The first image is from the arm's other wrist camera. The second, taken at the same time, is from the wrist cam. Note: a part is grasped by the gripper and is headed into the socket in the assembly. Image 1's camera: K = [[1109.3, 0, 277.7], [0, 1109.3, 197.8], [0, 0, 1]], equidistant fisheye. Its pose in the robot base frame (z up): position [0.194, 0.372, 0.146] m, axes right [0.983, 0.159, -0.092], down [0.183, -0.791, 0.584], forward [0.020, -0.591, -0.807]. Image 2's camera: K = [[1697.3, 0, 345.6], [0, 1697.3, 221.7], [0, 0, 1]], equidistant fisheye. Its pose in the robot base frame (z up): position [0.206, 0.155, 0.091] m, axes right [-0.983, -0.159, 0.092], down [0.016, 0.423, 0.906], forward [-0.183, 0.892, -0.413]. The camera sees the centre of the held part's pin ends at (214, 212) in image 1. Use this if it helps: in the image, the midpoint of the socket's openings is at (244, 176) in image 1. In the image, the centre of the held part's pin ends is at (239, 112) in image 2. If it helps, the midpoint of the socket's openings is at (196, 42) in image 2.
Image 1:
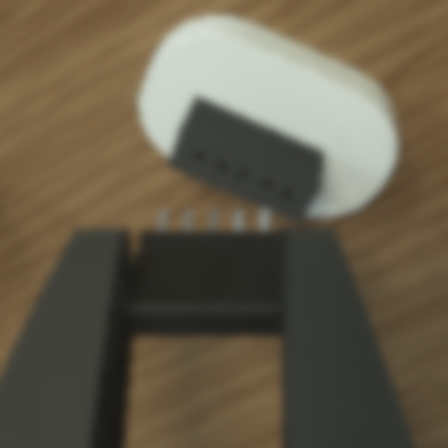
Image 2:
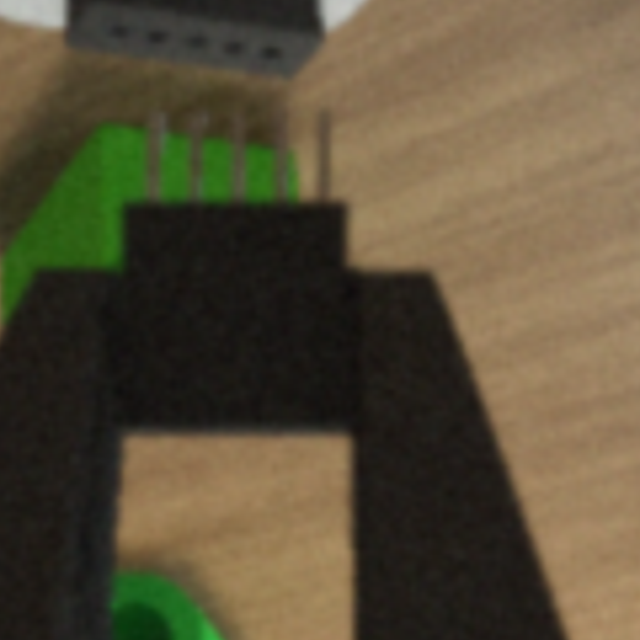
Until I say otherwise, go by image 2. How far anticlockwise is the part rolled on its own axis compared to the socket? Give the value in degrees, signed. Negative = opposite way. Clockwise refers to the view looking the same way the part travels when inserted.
+25
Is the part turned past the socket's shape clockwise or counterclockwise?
counterclockwise
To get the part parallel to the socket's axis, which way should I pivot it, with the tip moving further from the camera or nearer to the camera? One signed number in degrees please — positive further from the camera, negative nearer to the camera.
+7
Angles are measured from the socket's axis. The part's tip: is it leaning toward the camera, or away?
toward
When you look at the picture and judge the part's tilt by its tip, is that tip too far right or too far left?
The tip is too far right.
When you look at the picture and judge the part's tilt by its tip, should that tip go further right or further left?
The tip should go further left.
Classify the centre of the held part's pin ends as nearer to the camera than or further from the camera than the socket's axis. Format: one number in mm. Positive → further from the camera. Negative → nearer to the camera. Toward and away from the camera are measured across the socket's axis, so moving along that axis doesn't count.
-1.1
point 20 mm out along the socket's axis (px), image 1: (226, 264)
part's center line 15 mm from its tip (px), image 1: (208, 270)
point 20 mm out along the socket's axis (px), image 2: (209, 255)
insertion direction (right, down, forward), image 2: [-0.09, -0.91, 0.41]
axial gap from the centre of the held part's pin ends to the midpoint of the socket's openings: 7.7 mm
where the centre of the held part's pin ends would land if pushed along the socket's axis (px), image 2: (233, 33)
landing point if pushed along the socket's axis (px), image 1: (221, 180)
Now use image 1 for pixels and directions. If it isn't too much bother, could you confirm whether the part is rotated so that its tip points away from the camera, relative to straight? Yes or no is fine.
Yes
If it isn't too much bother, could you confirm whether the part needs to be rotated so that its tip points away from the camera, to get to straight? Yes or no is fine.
No
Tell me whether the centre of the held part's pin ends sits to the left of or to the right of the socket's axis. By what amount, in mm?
left, 3.1 mm
